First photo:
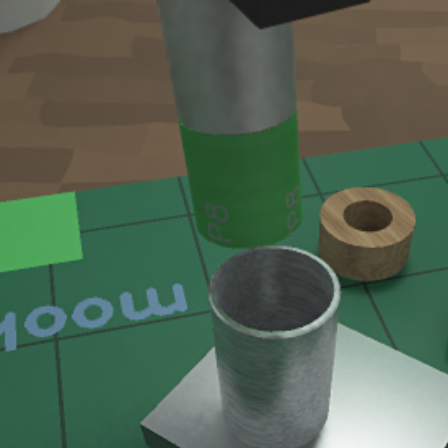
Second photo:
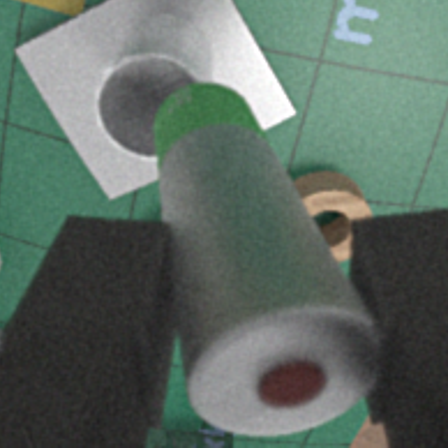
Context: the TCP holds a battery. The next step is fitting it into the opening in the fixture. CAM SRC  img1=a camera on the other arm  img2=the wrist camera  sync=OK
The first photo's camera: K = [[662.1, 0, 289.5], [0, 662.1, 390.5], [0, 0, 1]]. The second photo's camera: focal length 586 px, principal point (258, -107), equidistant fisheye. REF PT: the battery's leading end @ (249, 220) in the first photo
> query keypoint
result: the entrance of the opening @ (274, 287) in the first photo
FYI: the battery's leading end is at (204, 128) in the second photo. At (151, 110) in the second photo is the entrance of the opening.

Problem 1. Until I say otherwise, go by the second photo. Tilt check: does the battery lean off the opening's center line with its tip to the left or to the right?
left
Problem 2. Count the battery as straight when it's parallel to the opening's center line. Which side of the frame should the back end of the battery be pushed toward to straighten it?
Left
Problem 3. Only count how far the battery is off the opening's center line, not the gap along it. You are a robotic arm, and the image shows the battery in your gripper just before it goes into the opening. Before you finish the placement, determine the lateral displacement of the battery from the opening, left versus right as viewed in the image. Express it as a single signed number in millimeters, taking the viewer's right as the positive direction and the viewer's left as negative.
+12 mm
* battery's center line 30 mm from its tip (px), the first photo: (231, 60)
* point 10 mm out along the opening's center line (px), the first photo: (274, 248)
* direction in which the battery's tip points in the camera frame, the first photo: [0.06, 0.70, 0.71]
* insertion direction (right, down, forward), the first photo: [-0.01, 0.61, 0.79]
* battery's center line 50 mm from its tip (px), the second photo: (252, 274)
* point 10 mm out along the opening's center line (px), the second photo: (145, 128)
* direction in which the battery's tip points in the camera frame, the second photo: [-0.20, -0.02, 0.98]
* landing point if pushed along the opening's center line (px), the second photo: (205, 114)
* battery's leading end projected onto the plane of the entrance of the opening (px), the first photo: (250, 251)
